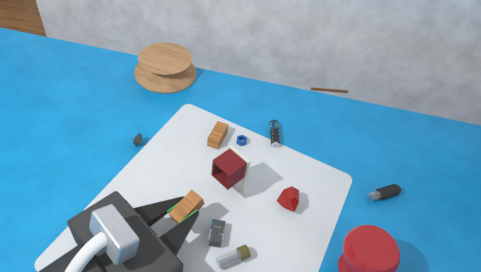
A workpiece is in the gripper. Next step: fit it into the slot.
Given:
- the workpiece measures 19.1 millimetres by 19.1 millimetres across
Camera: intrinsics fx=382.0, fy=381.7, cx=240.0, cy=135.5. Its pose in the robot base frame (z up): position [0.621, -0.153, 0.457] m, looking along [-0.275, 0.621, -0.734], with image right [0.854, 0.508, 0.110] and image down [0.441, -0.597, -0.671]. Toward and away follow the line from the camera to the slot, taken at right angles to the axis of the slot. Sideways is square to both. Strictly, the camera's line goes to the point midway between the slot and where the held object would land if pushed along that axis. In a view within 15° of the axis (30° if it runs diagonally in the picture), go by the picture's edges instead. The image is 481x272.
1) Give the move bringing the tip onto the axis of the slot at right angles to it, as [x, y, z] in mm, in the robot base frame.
[-2.2, 0.5, 8.4]
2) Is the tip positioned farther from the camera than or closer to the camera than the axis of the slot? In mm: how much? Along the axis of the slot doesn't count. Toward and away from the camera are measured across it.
Can't tell exactly from this view: probably between 1 mm closer and 12 mm farther. A closer look or another angle would help.
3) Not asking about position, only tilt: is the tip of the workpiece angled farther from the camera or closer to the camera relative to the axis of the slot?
Closer
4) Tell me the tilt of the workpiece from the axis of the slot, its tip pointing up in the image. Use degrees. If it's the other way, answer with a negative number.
+11
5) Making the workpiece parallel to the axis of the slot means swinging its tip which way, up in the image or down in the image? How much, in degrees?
Down, 11 deg
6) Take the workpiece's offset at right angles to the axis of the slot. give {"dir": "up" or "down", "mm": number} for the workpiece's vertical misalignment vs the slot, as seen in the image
{"dir": "down", "mm": 6}
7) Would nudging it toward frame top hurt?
No
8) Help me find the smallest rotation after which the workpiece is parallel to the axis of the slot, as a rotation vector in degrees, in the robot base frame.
[-14, 4, -5]
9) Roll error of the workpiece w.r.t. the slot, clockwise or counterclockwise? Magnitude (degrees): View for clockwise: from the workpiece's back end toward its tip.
Unclear from this view: probably between 24 deg clockwise and 7 deg counterclockwise. I'd look again from closer, or from another side.
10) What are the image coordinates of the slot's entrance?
(220, 175)
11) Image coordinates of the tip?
(198, 196)
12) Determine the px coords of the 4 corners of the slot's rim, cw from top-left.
(214, 163), (227, 175), (226, 187), (212, 175)
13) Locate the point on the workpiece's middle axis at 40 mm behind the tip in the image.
(176, 220)
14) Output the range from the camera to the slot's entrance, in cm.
50.4 cm
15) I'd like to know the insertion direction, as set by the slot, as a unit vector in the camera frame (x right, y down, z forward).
[0.70, -0.47, 0.54]
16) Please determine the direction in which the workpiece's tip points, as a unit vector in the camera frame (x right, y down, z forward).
[0.64, -0.67, 0.36]
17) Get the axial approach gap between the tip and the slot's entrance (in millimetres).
39 mm
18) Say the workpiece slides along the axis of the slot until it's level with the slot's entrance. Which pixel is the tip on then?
(220, 180)
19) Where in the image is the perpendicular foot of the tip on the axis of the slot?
(197, 191)
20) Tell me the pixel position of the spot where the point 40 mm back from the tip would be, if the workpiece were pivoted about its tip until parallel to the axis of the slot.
(173, 214)
